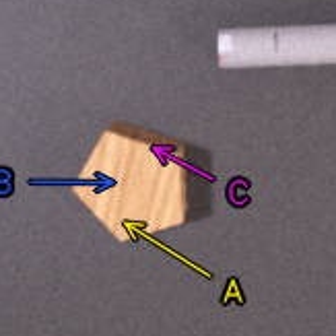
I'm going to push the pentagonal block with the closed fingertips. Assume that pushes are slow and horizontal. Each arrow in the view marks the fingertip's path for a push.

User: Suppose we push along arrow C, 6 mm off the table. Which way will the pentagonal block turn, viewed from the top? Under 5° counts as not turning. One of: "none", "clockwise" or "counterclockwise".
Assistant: counterclockwise
